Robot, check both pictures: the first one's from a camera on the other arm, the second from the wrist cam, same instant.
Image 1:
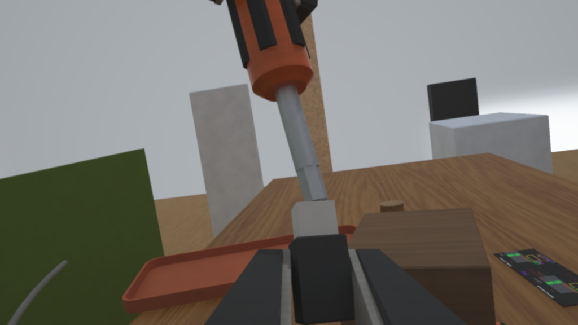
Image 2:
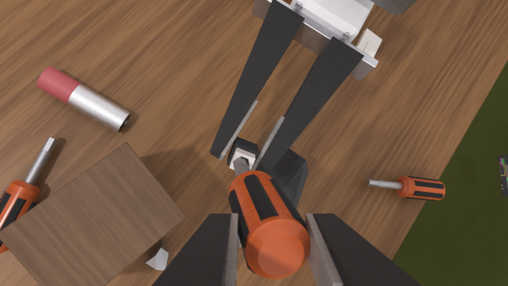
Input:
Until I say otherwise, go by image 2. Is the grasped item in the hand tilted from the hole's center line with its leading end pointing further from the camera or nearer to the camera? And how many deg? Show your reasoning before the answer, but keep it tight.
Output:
Leading end at (239, 163)
50 mm back along its center line: (258, 206)
If it were straight, that would be at (236, 200)
The difference has a component of 5.9 px further from the camera
At about 2.64 px/mm, that's 5.9 / 2.64 = 2.2 mm
Its tail end leans asin(2.2 / 50) = 3° that way, so its leading end points nearer to the camera
So: nearer, 3 degrees
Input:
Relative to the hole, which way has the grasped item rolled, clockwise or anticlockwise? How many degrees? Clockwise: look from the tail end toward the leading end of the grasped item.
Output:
clockwise, 1 degree
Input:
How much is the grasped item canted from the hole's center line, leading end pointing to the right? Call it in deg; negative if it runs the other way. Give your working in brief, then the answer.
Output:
Leading end at (239, 163)
50 mm back along its center line: (258, 206)
If it were straight, that would be at (236, 200)
The difference has a component of 22.4 px to the right
At about 2.79 px/mm, that's 22.4 / 2.79 = 8.0 mm
Its tail end leans asin(8.0 / 50) = 9° that way, so its leading end points to the left
So: -9
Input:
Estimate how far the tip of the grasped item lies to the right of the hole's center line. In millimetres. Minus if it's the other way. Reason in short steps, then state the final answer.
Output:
Leading end at (239, 163), hole at (242, 163)
Gap along the axis ≈ 0.6 mm
Pushed straight in, it lands at (239, 163)
Its miss has a component of 3.3 px to the left
Scale that way ≈ 2.03 px/mm
Offset = 3.3 / 2.03 = 1.6 mm
So: -1.6
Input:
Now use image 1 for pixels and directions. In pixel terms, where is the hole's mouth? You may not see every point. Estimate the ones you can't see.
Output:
(312, 205)
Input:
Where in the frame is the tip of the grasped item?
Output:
(317, 202)
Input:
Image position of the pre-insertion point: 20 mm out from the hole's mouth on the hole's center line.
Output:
(304, 137)
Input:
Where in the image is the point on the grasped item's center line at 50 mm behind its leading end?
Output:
(273, 48)
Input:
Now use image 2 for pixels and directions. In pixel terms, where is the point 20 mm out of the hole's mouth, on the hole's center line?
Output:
(242, 175)
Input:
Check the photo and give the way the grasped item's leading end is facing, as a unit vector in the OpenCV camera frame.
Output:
[-0.18, -0.25, 0.95]
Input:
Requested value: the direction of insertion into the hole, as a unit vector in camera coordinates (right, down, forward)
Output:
[-0.02, -0.21, 0.98]
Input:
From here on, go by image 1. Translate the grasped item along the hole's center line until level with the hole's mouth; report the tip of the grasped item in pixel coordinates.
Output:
(317, 205)
